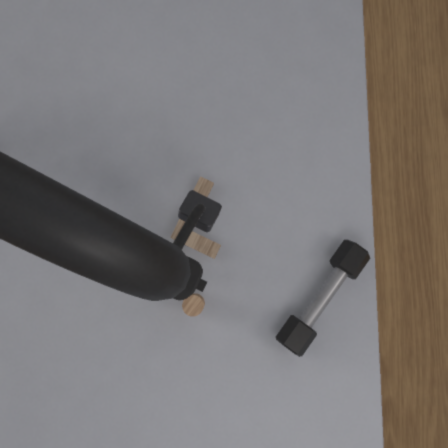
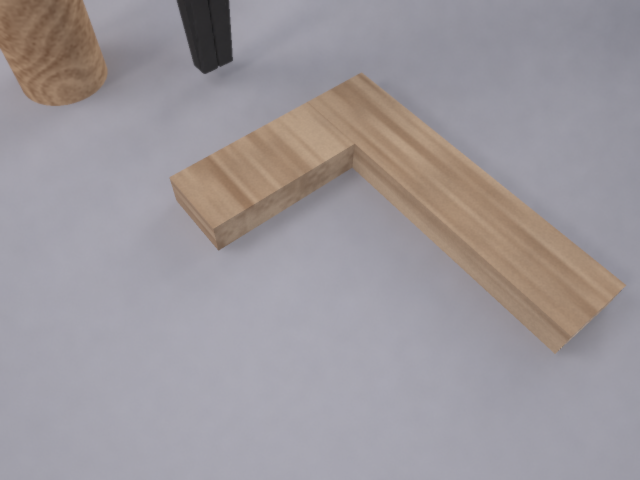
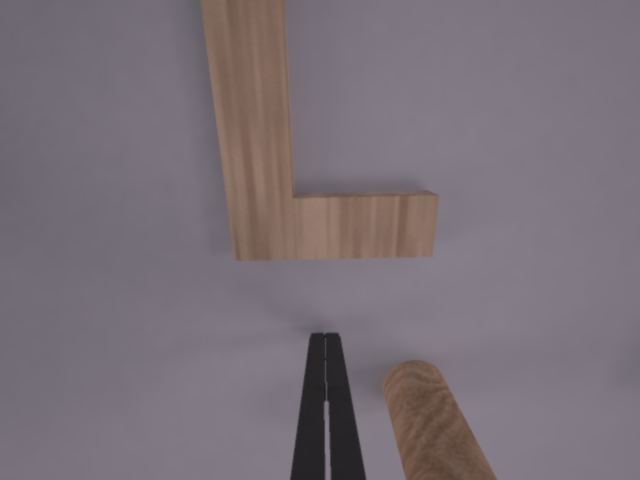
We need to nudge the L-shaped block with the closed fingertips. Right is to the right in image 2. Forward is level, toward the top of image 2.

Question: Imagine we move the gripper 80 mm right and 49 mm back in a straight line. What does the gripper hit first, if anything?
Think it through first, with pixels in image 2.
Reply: Path of the gripper's tip: [213, 63] to [441, 166]
Height above the table: 6 mm to 6 mm
After 42 mm, a finger hits the L-shaped block at [301, 117].
Answer: The L-shaped block
